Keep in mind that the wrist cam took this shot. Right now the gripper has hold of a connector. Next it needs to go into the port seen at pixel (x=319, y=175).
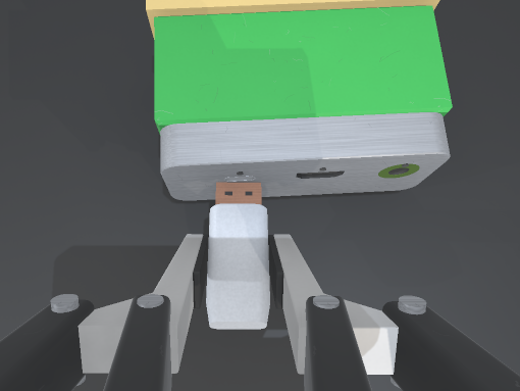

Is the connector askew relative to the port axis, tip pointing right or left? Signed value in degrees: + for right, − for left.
1
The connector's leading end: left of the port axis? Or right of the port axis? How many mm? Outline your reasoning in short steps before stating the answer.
Tip at [238, 185], port at [319, 175]
Gap along the axis ≈ 1.0 mm
Pushed straight in, it lands at [238, 182]
Its miss has a component of 81.4 px left
Scale that way ≈ 3.21 px/mm
Offset = 81.4 / 3.21 = 25.4 mm
Final answer: 25.4 mm left
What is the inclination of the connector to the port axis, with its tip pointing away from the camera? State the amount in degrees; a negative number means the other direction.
15
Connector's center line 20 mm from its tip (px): [238, 242]
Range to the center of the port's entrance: 13.8 cm
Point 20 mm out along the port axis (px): [326, 238]
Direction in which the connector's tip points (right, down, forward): [0.01, -0.87, 0.49]
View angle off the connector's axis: 56°
